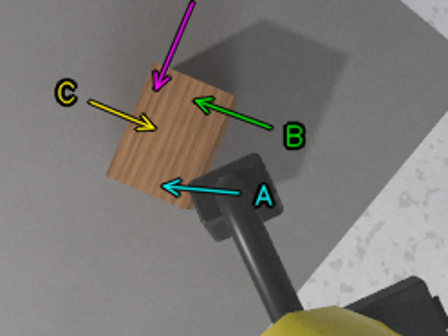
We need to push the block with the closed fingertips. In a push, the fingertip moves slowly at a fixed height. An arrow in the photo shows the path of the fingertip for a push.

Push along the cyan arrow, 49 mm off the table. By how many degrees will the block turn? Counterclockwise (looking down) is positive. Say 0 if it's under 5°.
-31
